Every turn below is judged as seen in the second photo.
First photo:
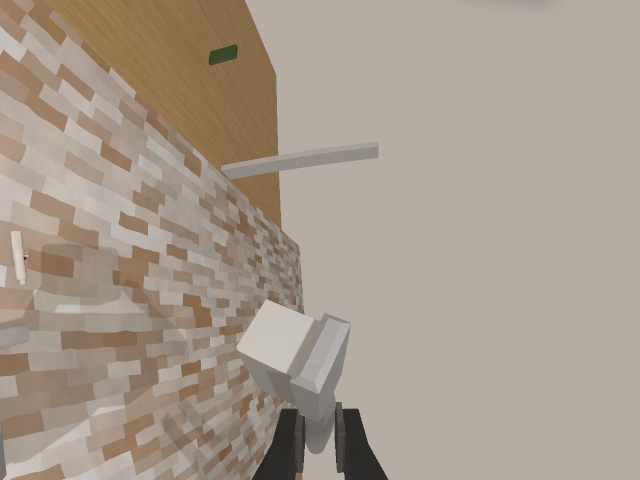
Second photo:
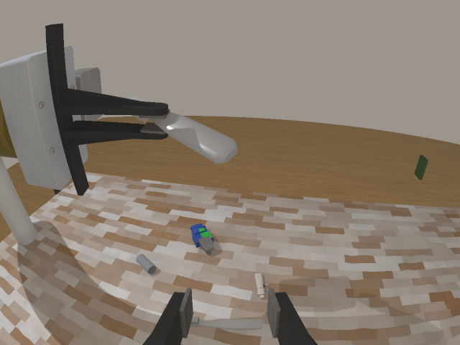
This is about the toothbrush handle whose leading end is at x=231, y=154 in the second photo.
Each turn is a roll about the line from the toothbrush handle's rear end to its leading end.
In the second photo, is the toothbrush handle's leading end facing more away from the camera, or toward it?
Toward

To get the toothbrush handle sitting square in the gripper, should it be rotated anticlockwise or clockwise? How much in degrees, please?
Clockwise, 24°

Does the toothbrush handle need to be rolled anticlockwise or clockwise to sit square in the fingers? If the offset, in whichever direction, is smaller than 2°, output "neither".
Clockwise
